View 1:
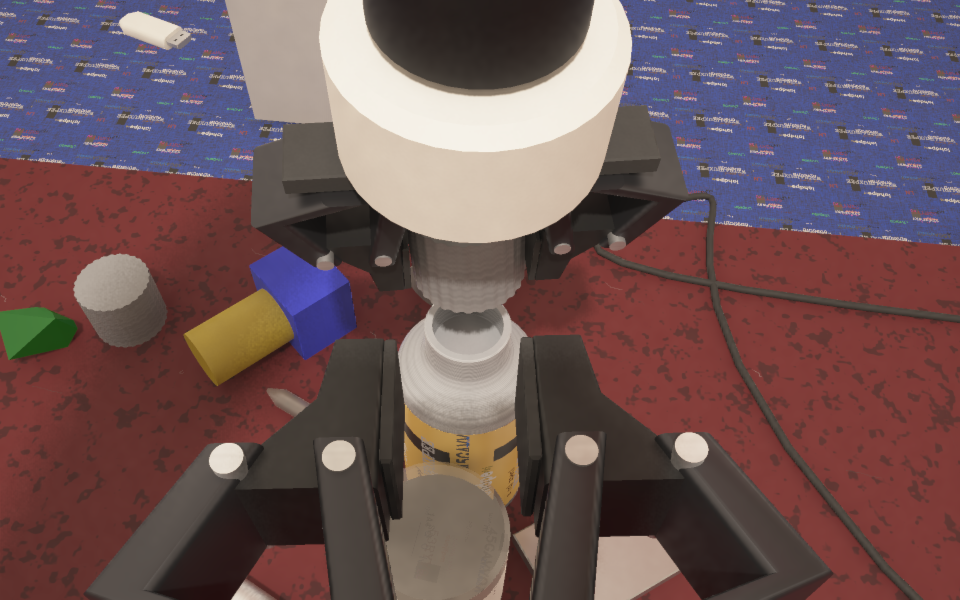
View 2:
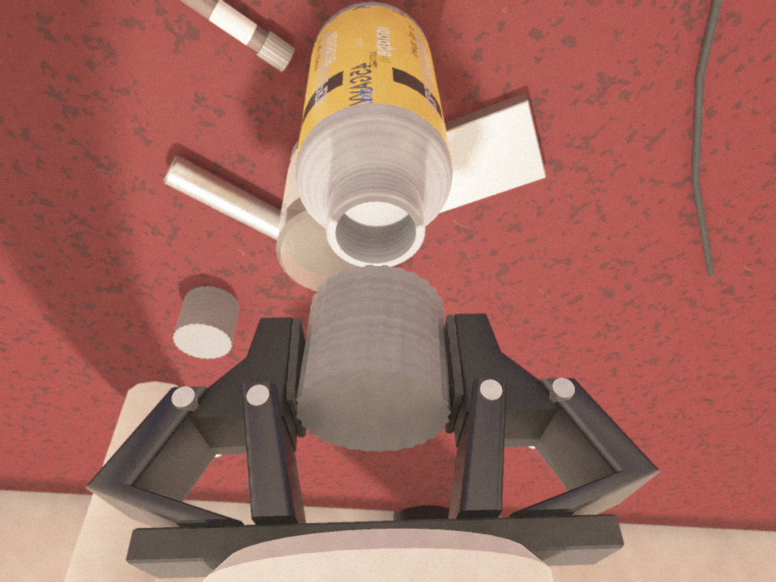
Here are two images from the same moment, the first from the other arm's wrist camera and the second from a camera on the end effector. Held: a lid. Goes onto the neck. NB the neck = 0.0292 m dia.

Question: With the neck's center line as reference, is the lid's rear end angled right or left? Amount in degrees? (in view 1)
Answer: 3 deg left

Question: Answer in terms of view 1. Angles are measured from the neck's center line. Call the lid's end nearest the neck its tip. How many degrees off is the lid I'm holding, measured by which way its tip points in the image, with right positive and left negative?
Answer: 3°
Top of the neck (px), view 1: (468,324)
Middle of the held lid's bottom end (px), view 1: (469,268)
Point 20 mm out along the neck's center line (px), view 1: (468,288)
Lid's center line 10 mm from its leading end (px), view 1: (467,246)
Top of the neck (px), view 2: (375,234)
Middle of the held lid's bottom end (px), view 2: (377,312)
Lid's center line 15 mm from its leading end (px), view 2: (375,359)
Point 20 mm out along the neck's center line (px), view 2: (377,283)
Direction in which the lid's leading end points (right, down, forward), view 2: [0.02, -0.72, 0.69]
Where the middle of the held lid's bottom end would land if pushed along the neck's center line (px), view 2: (375,234)
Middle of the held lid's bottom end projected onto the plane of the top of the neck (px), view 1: (467,324)
